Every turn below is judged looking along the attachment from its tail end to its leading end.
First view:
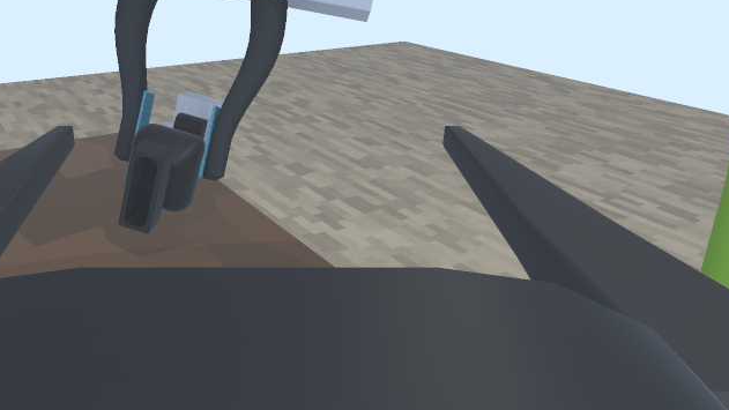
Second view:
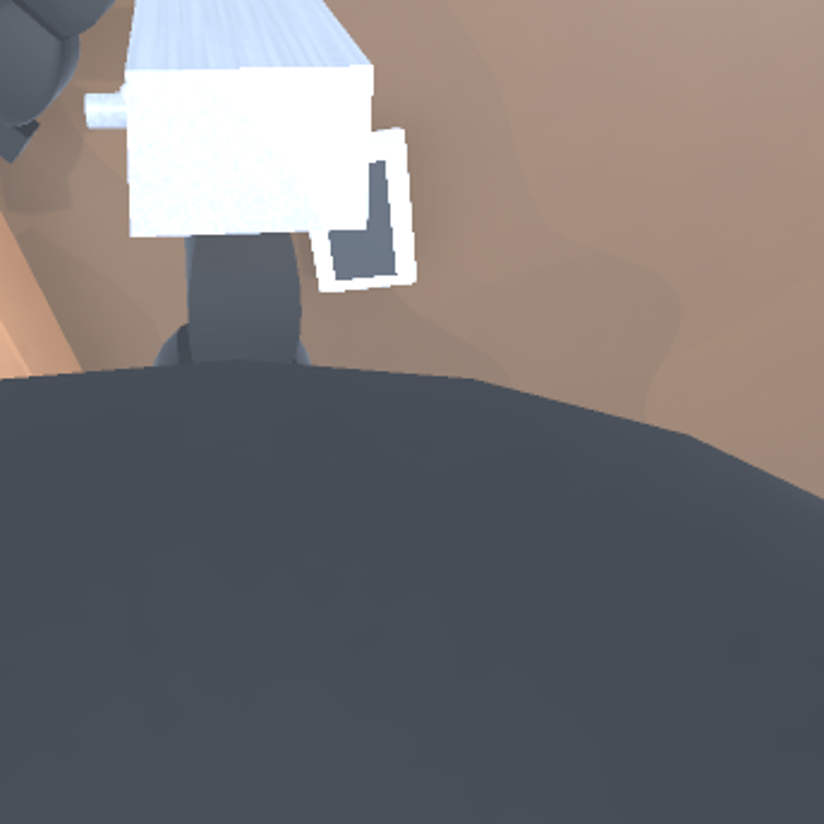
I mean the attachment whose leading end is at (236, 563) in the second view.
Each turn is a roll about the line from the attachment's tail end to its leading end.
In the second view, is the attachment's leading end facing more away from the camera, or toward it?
Away

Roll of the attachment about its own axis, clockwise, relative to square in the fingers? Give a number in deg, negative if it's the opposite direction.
-4
